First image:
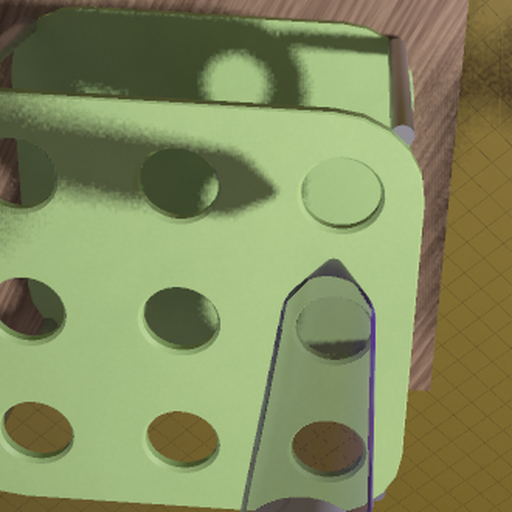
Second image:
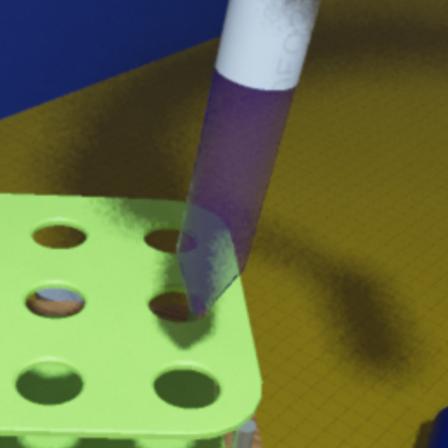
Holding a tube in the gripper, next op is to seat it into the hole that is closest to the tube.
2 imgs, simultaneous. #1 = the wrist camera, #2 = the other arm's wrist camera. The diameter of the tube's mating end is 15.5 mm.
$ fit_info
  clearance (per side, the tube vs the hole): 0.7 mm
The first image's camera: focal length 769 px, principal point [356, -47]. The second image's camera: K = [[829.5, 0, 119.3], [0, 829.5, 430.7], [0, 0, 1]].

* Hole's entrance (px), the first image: [340, 196]
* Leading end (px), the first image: [333, 268]
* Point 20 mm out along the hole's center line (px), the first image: [335, 260]
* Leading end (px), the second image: [198, 309]
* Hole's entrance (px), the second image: [187, 383]
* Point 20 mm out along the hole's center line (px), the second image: [196, 318]
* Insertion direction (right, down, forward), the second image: [-0.05, 0.71, 0.70]
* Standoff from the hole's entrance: 22.5 mm
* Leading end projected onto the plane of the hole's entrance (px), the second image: [187, 383]
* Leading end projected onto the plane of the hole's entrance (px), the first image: [339, 195]

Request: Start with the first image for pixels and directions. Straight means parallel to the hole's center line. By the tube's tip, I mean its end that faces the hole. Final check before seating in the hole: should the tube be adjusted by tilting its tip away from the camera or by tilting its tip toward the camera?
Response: It should be adjusted by tilting its tip 5° toward the camera.

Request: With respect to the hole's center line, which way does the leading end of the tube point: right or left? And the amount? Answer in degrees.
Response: 1 degree right
